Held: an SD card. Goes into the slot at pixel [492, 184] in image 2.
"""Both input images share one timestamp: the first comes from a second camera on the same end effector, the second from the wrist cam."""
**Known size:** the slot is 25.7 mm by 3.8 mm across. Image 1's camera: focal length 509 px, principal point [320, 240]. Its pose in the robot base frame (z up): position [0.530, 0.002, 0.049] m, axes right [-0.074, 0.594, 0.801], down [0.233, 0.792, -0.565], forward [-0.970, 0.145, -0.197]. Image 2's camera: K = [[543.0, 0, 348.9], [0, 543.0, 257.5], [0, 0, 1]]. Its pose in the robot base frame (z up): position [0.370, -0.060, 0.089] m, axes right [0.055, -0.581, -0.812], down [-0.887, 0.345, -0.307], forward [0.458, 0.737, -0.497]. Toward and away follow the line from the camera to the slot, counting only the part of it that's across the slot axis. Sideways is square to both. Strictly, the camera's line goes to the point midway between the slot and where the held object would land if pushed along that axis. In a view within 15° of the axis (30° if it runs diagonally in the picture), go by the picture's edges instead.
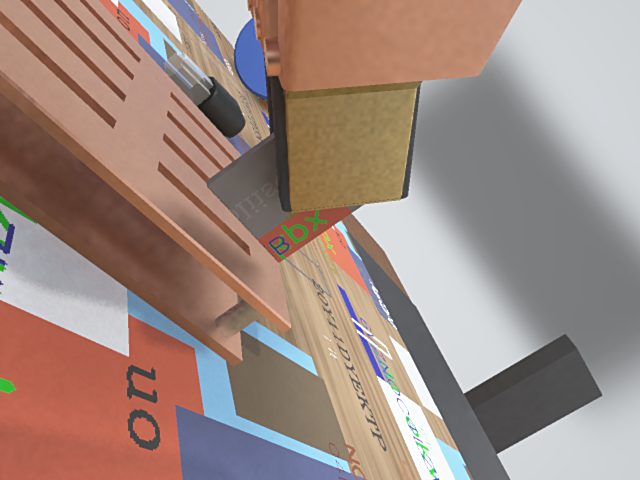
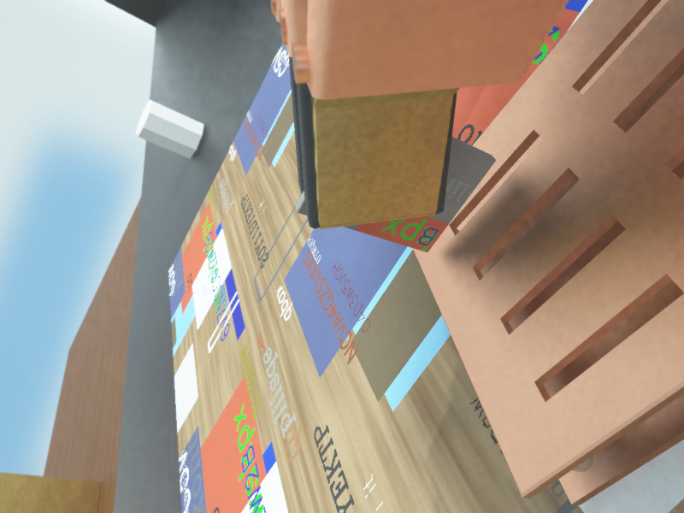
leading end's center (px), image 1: [244, 224]
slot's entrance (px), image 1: [207, 211]
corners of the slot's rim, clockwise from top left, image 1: [159, 161], [249, 246], [250, 257], [157, 170]
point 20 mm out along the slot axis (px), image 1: [288, 149]
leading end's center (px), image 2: [458, 206]
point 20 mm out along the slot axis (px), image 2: [418, 144]
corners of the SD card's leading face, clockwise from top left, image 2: [492, 155], [497, 160], [428, 252], [424, 246]
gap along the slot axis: 0.003 m
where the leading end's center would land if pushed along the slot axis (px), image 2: [469, 211]
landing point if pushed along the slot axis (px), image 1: [231, 234]
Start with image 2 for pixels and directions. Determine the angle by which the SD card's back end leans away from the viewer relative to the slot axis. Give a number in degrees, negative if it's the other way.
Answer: -2
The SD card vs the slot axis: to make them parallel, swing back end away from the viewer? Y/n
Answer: yes
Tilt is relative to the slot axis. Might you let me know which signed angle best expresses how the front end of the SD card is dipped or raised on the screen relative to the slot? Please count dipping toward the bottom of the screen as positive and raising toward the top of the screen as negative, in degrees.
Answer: -4°
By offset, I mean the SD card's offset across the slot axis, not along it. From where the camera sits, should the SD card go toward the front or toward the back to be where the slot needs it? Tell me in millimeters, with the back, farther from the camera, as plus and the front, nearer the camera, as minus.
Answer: -2 mm
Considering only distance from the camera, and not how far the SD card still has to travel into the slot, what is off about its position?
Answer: It is too far from the camera
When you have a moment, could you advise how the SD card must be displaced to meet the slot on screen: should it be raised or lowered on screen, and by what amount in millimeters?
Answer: Raised, 7 mm
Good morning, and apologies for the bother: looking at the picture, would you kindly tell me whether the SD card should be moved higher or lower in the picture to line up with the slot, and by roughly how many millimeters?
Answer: Higher, by 7 mm
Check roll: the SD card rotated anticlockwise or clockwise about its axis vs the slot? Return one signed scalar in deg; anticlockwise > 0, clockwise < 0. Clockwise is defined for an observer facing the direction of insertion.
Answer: 3
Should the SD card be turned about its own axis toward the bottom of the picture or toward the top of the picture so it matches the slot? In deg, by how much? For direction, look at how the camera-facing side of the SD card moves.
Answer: down, 3°
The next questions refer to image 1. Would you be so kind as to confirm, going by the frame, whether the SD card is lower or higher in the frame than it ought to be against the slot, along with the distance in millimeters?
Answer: Lower, 6 mm
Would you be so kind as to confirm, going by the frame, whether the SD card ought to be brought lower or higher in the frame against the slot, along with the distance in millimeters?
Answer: Higher, 6 mm
